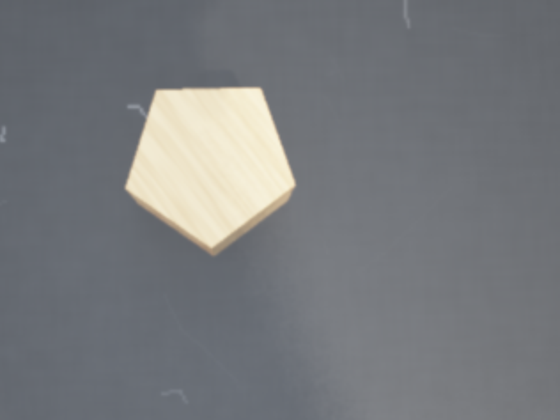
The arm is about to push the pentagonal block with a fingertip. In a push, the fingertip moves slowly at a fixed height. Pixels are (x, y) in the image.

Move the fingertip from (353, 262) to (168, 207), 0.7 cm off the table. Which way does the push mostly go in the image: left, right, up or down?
left

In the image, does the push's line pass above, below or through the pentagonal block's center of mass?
Below it

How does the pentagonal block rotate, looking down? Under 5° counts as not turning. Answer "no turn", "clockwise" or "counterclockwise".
clockwise
